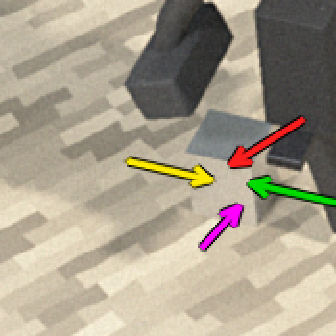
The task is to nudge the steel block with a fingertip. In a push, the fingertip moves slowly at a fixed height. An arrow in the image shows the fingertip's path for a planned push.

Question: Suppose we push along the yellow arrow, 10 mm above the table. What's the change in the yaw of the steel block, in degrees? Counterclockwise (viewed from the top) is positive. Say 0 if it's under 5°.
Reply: 0
